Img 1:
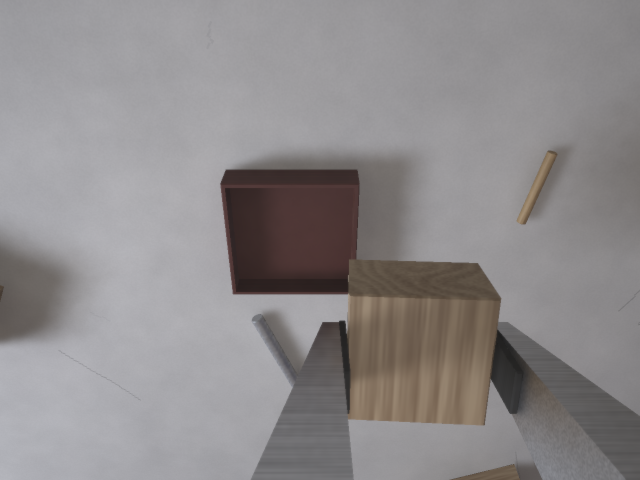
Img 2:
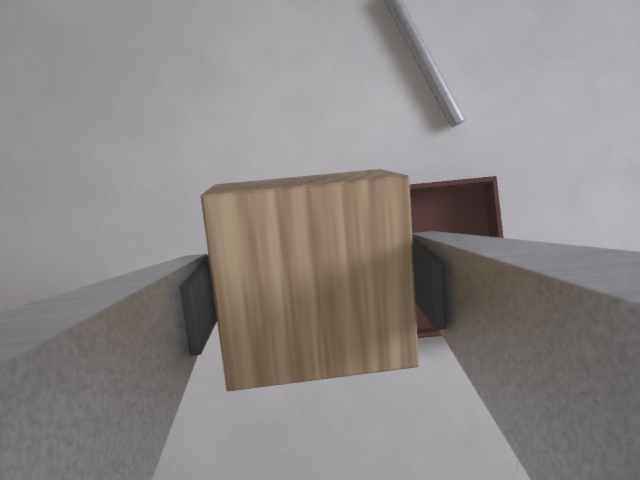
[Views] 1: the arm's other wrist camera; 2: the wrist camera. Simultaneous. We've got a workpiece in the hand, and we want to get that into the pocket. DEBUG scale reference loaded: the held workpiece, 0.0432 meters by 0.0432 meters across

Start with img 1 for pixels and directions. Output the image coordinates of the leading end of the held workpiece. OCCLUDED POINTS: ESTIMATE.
(408, 317)
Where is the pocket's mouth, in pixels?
(291, 243)
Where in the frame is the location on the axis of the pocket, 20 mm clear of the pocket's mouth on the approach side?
(289, 271)
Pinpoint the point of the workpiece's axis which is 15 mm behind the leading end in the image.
(413, 339)
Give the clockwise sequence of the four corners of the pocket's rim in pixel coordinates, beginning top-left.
(224, 188), (355, 188), (351, 292), (236, 292)
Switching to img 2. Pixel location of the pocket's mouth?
(429, 259)
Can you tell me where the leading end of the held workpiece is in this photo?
(305, 256)
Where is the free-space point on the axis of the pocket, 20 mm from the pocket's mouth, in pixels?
(444, 259)
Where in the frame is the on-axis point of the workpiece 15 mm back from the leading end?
(310, 270)
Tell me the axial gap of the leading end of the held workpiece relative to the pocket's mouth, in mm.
41.5 mm
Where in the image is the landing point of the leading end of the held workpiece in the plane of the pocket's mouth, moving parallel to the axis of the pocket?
(306, 257)
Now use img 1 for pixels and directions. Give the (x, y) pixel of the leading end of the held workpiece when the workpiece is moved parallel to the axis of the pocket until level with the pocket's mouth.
(394, 253)
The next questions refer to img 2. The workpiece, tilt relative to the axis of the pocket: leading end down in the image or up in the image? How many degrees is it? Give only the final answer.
up, 12.9°
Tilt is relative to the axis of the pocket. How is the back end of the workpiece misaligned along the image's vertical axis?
Tilted down
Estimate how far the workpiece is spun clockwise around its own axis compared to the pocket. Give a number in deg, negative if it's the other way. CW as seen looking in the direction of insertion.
0.0
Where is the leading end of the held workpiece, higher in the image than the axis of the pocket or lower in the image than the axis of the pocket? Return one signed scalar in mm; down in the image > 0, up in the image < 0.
-0.8
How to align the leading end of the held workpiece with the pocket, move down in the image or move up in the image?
down
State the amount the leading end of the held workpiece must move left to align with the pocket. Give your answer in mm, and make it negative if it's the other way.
-43.4
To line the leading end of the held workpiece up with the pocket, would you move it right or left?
right
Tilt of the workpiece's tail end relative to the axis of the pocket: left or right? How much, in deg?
right, 4.8°
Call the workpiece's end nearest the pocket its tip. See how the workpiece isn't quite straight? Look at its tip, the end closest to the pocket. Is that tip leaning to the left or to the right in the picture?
Left
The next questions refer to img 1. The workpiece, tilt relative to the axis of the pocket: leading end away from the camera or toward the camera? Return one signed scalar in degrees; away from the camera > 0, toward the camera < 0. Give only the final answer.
+13.6
